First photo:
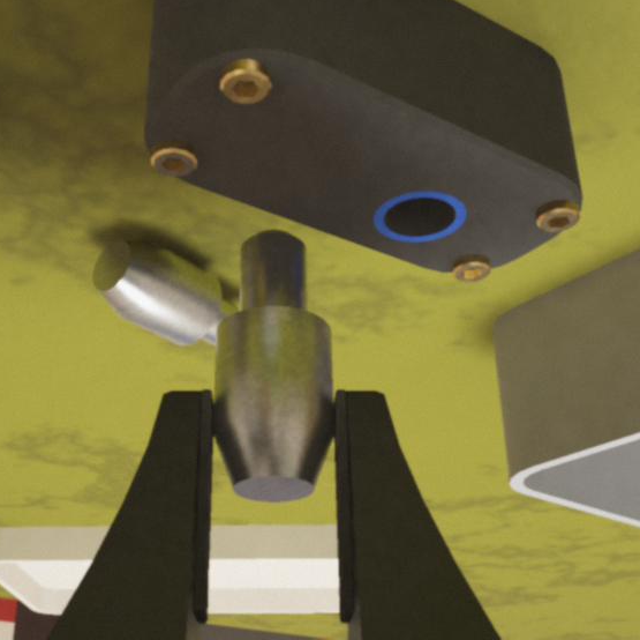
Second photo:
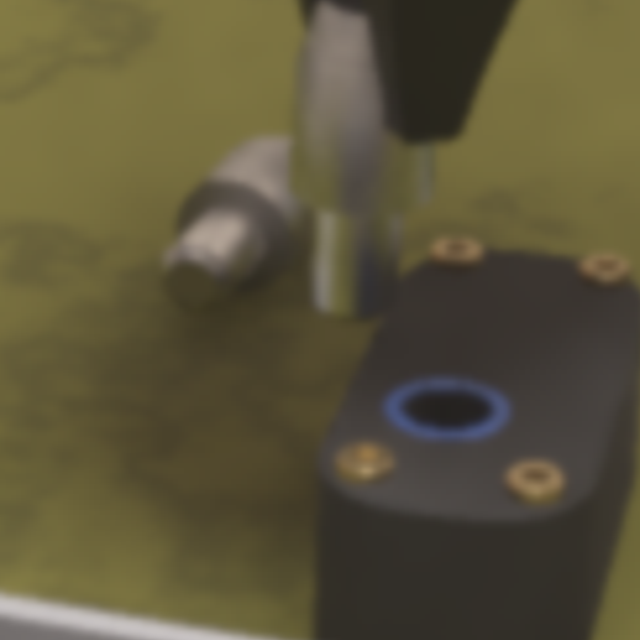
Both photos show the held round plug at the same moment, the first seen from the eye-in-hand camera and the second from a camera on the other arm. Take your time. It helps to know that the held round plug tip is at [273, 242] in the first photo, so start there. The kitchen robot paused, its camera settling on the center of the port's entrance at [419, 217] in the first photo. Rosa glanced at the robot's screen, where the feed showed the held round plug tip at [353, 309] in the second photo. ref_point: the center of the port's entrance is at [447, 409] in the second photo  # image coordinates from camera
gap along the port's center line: 2.3 mm
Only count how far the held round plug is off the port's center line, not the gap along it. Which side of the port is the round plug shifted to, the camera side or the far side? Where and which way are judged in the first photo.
The far side, 0.8 mm.
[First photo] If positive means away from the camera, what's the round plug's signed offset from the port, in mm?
+0.8 mm
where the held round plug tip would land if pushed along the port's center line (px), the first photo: [273, 227]
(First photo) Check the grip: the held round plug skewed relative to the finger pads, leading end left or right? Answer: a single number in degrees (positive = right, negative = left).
0
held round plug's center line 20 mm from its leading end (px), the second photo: [363, 134]
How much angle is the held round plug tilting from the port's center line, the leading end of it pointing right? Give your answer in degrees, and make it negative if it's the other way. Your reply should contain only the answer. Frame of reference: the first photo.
0
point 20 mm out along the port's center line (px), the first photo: [430, 352]
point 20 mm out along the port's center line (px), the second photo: [456, 229]
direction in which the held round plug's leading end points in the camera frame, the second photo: [-0.09, 0.92, 0.37]
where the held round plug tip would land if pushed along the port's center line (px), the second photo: [352, 329]
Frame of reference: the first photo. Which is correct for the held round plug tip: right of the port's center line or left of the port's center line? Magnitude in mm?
19.8 mm left
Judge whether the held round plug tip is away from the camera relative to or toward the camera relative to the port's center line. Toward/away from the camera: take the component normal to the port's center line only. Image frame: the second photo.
away
